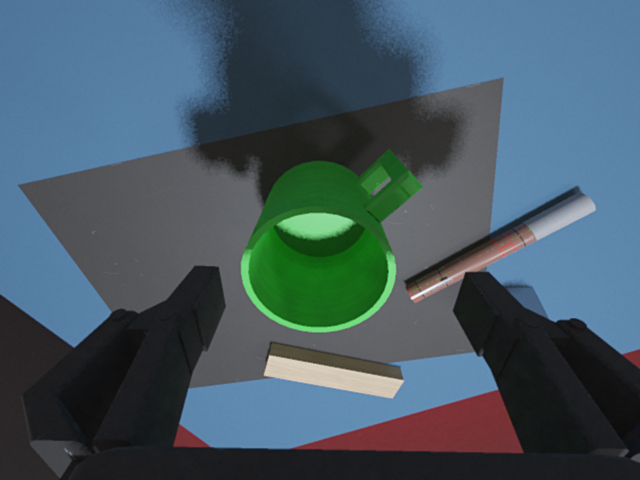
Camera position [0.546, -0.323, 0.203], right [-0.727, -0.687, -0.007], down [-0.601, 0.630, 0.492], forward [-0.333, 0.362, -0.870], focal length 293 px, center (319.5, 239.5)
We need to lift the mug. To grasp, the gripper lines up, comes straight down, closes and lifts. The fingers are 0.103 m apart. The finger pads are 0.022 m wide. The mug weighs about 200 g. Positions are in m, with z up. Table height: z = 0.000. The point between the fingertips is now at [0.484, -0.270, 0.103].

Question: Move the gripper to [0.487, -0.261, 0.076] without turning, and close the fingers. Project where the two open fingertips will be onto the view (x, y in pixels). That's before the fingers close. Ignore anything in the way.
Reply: [222, 260] and [419, 264]

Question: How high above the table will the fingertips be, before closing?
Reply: 0.076 m

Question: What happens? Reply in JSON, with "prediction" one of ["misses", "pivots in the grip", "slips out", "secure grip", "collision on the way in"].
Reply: {"prediction": "secure grip"}

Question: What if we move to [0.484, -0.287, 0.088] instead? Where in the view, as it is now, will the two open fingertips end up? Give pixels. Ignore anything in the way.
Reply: [253, 245] and [478, 250]

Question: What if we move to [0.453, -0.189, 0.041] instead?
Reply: [220, 318] and [357, 321]

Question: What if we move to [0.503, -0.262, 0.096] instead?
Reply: [180, 263] and [413, 268]

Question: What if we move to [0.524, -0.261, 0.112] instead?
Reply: [112, 256] and [388, 261]

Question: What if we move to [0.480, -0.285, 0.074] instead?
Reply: [263, 237] and [466, 241]

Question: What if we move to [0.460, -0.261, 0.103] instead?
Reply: [254, 325] and [470, 329]

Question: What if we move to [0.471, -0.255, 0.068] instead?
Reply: [244, 275] and [424, 279]

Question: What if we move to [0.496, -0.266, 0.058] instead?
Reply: [223, 228] and [407, 232]
